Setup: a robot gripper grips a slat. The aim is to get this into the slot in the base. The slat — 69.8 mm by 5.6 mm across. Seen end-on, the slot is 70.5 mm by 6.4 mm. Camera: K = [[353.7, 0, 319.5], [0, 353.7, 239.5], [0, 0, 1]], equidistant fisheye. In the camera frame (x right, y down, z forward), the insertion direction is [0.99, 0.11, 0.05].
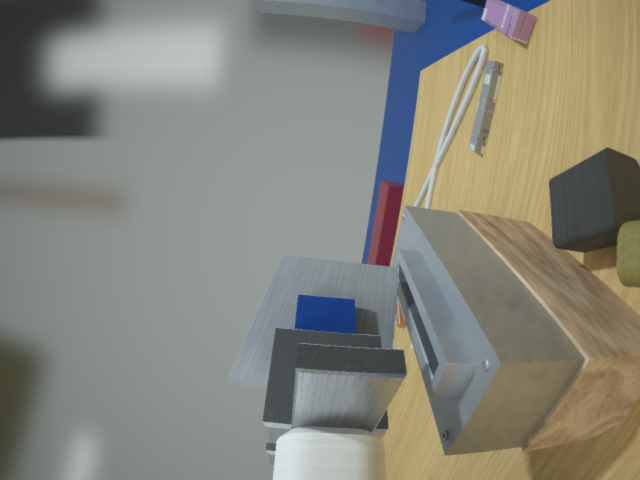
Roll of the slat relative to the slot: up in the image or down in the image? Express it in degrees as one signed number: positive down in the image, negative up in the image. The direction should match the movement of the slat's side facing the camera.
14
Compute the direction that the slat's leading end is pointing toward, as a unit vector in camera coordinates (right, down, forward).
[0.98, 0.10, -0.19]
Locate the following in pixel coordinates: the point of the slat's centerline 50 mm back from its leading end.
[273, 313]
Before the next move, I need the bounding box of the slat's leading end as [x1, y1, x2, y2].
[384, 267, 399, 411]
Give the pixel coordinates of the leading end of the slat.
[394, 329]
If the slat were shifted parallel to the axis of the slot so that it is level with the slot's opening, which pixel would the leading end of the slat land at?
[411, 330]
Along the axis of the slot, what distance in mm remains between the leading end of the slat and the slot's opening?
7.5 mm
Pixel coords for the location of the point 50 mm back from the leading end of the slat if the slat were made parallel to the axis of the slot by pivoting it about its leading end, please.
[267, 317]
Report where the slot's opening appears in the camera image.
[412, 309]
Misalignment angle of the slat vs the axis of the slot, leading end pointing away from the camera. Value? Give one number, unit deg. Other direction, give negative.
-13
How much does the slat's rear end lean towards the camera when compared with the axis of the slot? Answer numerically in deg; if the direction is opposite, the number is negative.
-13
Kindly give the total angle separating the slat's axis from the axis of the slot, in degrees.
13 degrees
